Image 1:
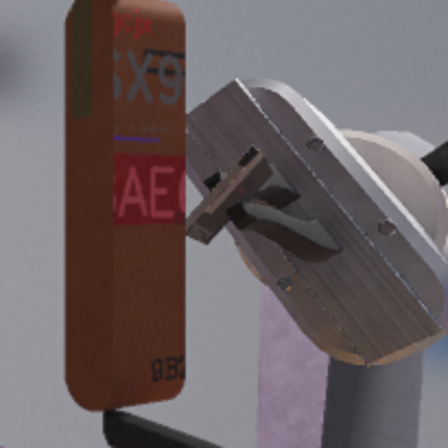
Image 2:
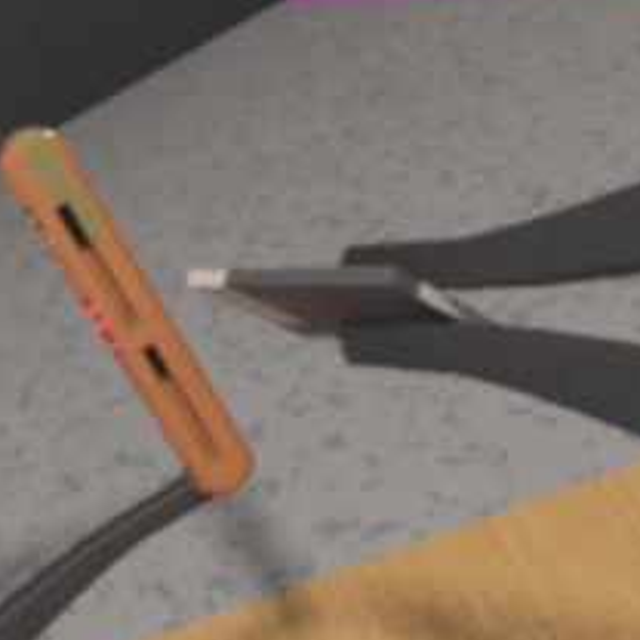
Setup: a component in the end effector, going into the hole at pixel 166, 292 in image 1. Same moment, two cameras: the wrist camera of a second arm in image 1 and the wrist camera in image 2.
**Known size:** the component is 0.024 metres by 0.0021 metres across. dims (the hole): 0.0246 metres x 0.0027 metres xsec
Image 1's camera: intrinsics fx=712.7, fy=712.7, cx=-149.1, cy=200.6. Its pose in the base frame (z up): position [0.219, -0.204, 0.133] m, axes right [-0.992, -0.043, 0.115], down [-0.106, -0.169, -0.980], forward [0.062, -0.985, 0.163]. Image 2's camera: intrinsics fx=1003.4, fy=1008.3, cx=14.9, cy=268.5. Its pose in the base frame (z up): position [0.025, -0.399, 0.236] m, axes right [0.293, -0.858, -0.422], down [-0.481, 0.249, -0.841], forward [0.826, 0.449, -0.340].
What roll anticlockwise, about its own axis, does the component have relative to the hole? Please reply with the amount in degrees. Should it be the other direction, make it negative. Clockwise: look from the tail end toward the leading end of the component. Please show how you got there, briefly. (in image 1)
Across its leading end, its midline runs from (180, 231) to (256, 147)
Matched to the hole, that would run from (214, 244) to (220, 137)
So it's rolled about 37° anticlockwise
Answer: 37
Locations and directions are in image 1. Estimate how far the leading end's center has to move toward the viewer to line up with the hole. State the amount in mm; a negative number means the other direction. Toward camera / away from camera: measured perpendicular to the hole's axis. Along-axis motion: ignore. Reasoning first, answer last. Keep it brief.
Image 1: leading end at (217, 190), hole at (166, 292)
Image 2: leading end at (248, 305), hole at (182, 403)
Let g be the gap along the axis, d the offset away from image 1's camera, and s the offset downward in image 1
s ≈ -20.4 mm
In image 1 it looks 13.5 mm out along the axis: 0.66 g - 0.74 d - 0.08 s = 13.5
In image 2 it looks 15.7 mm across the axis (right is positive): 0.98 d - 0.17 s = 15.7
Solving: g = 32.0 mm, d = 12.5 mm
Answer: 12.5
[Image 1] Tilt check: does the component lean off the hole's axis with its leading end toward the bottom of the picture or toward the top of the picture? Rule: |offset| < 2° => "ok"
Up
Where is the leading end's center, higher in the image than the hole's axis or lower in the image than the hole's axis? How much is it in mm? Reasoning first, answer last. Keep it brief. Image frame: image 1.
Leading end at (217, 190), hole at (166, 292)
Gap along the axis ≈ 31.7 mm
Pushed straight in, it lands at (110, 189)
Its miss has a component of 104.5 px toward the top of the picture
Scale that way ≈ 5.14 px/mm
Offset = 104.5 / 5.14 = 20.3 mm
Answer: Higher, 20.3 mm
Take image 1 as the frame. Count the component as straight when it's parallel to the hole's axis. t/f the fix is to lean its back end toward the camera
true
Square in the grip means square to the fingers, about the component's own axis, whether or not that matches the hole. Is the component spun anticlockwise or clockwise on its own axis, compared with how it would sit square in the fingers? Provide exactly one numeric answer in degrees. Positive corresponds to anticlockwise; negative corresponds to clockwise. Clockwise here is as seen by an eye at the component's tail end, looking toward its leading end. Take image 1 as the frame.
-17
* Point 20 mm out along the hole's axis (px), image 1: (238, 287)
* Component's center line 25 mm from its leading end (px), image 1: (232, 204)
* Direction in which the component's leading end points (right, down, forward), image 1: [-0.57, -0.13, -0.81]
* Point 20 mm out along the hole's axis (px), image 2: (211, 441)
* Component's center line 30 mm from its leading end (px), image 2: (440, 308)
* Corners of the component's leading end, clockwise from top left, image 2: (188, 270), (305, 323), (302, 337), (185, 285)
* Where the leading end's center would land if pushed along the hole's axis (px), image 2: (194, 268)
